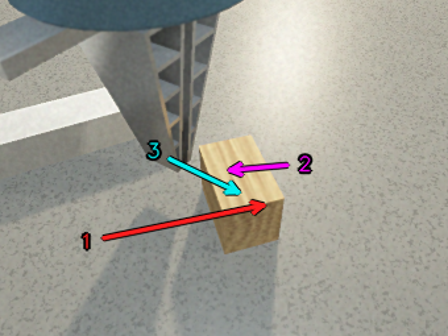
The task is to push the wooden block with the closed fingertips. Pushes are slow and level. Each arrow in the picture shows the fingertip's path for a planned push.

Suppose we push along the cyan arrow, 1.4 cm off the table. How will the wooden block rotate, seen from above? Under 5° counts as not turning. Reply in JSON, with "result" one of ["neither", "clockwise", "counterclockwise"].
{"result": "clockwise"}
